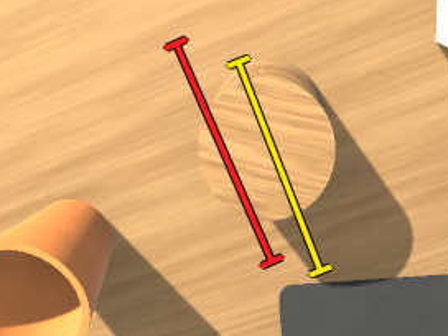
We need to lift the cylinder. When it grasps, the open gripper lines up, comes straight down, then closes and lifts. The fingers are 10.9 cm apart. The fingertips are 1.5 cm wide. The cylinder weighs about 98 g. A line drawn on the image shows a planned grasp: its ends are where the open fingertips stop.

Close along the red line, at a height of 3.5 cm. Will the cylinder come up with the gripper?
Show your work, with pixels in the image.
Open fingertips: [176, 43] and [271, 261]
Way in: clear.
The fingers overlap it by 2.2 cm from their tips.
Width at the pads: 5.6 cm
Once gripped, the pads press on it about 20° from head-on.
Weight: about 98 g
Center of mass: [268, 138], 2.2 cm horizontally from the middle of where it's gripped
The pads can hold that.
Answer: Yes
